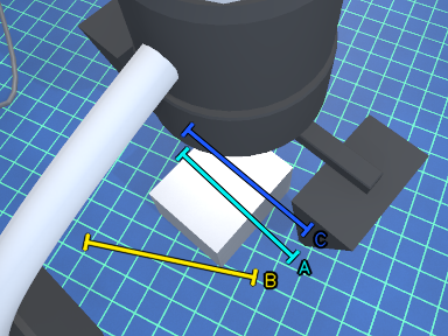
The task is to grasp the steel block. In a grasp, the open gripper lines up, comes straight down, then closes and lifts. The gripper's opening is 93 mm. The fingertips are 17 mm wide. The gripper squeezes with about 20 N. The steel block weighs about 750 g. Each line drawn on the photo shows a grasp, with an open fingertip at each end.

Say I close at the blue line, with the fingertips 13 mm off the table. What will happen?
It's held firmly, and lifts cleanly.
